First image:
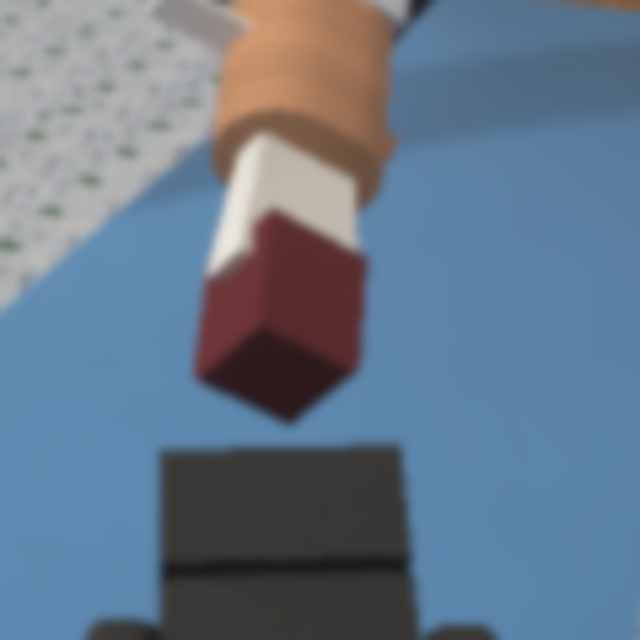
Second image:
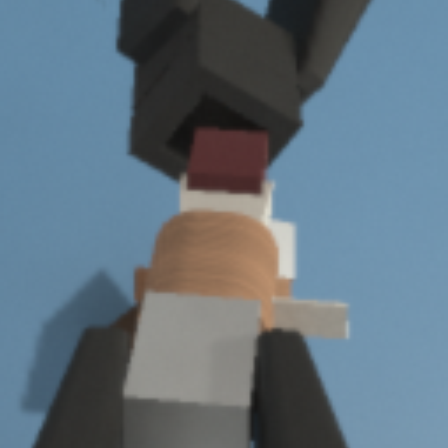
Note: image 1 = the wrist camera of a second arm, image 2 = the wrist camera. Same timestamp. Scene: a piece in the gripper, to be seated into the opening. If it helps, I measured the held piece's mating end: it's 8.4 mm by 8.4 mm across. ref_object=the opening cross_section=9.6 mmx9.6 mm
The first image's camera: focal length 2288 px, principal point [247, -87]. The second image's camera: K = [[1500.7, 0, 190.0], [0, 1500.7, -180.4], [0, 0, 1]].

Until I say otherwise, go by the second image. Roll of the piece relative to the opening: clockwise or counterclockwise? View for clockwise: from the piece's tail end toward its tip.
Counterclockwise

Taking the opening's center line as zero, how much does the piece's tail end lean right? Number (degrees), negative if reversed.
-6

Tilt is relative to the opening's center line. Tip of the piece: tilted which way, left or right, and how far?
6° to the right

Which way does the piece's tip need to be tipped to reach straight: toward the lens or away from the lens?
Toward the lens, by 5°.

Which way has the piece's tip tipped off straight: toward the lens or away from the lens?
Away from the lens, by 5°.

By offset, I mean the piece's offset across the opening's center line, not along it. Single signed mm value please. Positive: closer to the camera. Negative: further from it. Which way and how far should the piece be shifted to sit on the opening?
-3.0

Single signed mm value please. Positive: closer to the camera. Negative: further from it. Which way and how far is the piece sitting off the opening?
3.0

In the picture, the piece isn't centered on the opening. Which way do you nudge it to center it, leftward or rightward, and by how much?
Leftward, 2.0 mm
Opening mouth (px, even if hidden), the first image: [277, 518]
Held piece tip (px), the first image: [275, 377]
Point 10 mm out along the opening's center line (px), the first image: [271, 396]
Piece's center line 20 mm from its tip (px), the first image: [297, 163]
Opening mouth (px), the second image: [214, 139]
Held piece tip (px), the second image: [231, 160]
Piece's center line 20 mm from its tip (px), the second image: [216, 257]
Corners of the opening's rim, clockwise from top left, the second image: [205, 93], [268, 131], [224, 184], [161, 148]
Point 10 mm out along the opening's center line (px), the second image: [215, 187]
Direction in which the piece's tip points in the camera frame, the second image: [0.11, -0.30, 0.95]
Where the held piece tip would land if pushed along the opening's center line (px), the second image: [230, 119]
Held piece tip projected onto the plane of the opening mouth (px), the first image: [281, 485]

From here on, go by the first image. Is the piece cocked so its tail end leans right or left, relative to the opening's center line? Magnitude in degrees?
7° right

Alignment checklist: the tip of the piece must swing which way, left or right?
right
